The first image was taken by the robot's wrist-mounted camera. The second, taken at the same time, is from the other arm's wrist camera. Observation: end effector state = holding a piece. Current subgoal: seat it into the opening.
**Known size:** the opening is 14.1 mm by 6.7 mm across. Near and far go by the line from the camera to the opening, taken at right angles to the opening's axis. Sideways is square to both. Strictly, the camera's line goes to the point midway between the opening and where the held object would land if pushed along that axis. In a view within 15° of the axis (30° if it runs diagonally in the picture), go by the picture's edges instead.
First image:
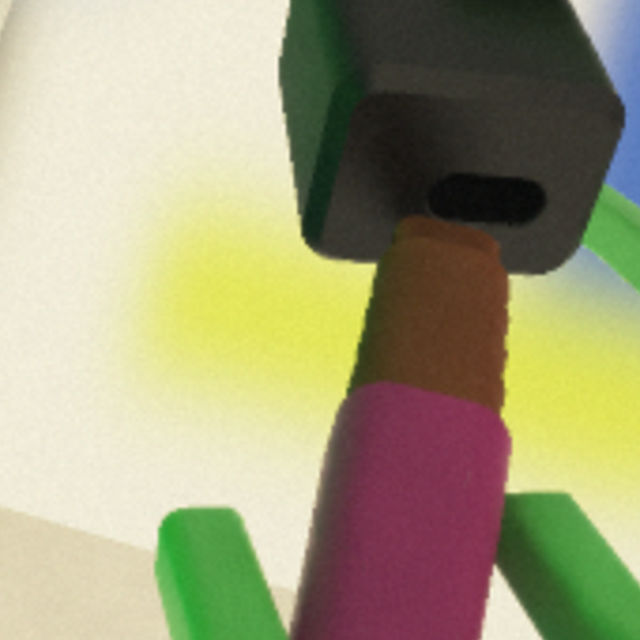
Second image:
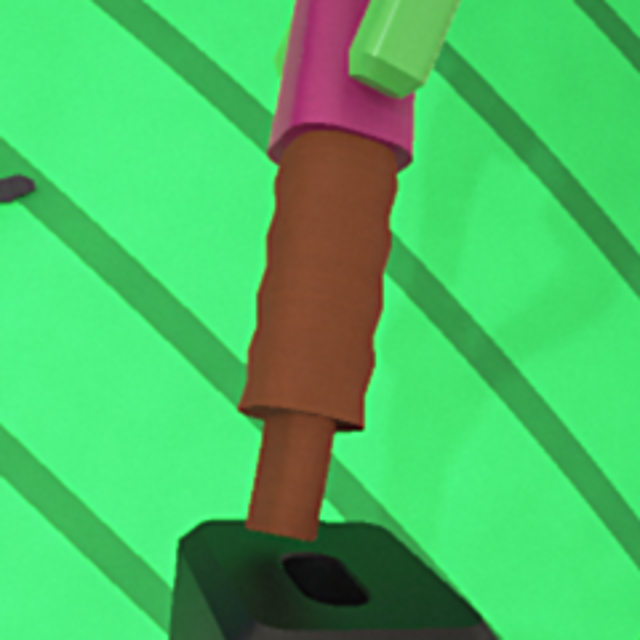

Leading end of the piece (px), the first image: (446, 242)
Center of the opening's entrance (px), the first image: (486, 201)
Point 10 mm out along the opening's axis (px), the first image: (504, 259)
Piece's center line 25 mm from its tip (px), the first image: (430, 360)
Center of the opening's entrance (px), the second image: (323, 577)
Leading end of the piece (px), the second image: (278, 534)
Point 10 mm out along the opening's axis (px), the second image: (336, 481)
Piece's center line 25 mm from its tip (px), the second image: (319, 298)
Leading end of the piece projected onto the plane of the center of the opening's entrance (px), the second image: (275, 561)
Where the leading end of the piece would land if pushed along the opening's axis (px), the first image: (442, 225)
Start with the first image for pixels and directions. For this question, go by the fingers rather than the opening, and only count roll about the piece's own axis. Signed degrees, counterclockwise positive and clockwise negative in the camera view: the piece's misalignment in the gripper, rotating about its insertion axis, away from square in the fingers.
-3°
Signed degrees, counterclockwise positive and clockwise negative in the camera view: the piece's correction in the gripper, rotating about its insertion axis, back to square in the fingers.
3°
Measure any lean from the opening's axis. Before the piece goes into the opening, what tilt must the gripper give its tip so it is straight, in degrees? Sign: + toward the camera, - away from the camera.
+16°
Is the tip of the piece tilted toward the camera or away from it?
away
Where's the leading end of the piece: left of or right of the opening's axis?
Left
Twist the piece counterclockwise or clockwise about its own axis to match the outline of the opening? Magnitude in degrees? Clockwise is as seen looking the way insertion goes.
0 degrees
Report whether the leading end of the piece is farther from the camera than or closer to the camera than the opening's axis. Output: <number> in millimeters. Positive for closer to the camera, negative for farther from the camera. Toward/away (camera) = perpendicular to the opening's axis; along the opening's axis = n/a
-1.5
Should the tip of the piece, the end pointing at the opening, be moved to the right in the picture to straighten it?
No
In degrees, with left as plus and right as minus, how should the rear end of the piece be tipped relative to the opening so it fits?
-9°
